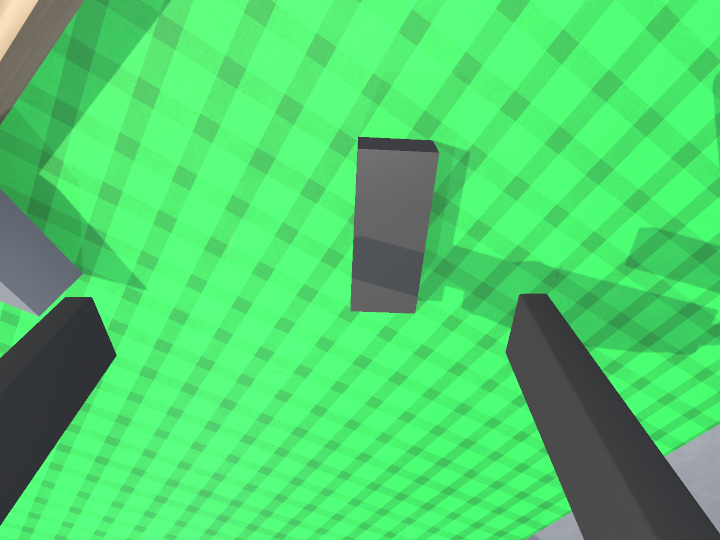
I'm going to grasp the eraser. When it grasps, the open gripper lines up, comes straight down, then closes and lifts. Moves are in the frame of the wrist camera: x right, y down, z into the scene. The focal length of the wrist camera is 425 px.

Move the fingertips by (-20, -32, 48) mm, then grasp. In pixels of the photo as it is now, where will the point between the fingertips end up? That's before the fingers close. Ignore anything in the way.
(261, 201)

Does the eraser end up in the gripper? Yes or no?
No
